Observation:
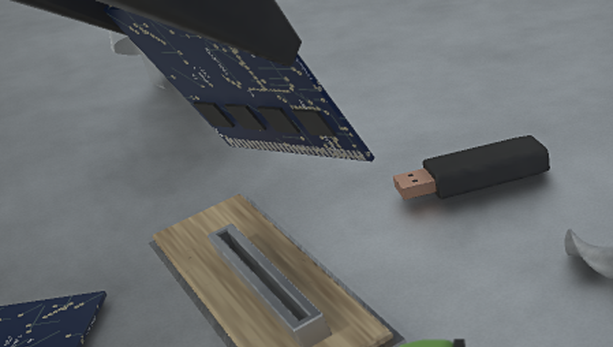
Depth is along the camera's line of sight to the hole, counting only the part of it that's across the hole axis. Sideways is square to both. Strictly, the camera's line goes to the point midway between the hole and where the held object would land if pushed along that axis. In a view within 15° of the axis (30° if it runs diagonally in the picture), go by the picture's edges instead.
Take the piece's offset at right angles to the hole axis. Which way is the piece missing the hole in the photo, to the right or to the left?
It's missing it to the right.

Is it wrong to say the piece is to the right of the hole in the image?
No

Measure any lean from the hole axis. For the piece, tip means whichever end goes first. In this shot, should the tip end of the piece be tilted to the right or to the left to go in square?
It should be tilted to the left.

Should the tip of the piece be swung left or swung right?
It should be swung left.

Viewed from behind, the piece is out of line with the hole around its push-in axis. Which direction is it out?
Counterclockwise

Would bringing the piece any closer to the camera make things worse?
No

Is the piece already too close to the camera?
No

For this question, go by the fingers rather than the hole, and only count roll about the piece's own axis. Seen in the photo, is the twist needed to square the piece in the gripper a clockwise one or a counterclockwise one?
It's a clockwise twist.

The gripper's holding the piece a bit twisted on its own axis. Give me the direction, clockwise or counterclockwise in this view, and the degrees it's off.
Counterclockwise, 6°

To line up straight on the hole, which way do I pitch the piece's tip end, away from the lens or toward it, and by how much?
Toward the lens, 8°
